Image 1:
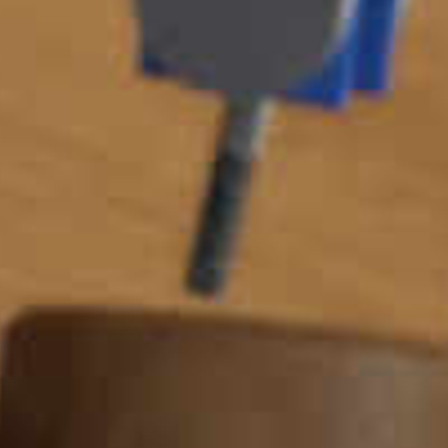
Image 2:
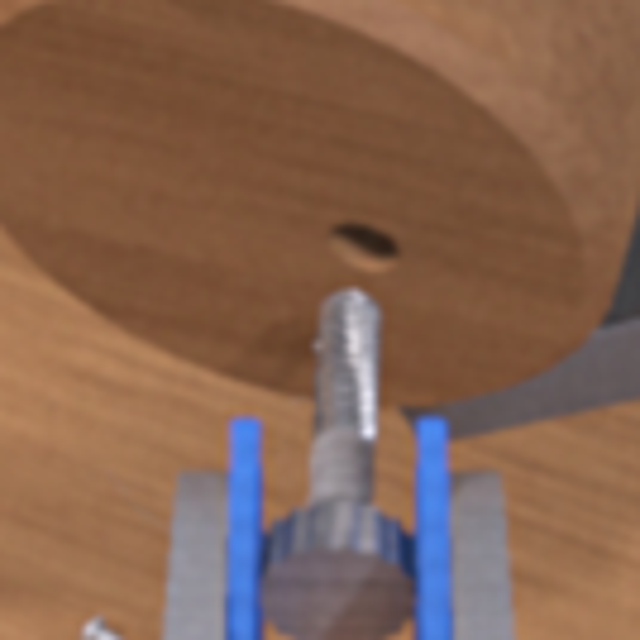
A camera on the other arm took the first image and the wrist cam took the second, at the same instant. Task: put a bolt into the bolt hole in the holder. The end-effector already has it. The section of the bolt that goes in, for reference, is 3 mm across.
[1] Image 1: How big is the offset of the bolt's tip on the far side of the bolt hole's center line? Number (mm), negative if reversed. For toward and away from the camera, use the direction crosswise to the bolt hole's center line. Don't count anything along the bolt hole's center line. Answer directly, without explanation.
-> 1
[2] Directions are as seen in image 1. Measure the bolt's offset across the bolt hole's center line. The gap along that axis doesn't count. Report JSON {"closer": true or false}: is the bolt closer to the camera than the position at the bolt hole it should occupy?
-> {"closer": false}
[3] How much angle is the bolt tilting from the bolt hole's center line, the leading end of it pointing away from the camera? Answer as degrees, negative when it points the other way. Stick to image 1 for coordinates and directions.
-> 17.9
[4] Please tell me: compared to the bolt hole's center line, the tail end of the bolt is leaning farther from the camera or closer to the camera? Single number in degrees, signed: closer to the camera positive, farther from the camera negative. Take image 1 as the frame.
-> 17.9
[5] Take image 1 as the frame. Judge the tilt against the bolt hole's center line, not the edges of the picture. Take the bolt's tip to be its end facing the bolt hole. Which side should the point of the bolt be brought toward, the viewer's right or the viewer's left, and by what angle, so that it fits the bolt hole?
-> The viewer's right, 6.8°
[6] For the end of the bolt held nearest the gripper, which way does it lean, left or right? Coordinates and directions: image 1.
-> right
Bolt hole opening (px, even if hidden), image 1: [243, 330]
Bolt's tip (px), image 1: [203, 293]
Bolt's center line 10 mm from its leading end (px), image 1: [239, 134]
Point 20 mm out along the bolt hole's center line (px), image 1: [278, 3]
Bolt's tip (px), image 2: [350, 313]
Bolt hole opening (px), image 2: [364, 246]
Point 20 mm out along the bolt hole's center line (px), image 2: [235, 601]
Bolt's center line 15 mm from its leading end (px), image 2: [339, 545]
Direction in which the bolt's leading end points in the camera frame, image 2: [0.04, -0.70, 0.72]
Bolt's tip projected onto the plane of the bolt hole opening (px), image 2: [362, 280]
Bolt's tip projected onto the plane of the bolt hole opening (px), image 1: [199, 327]
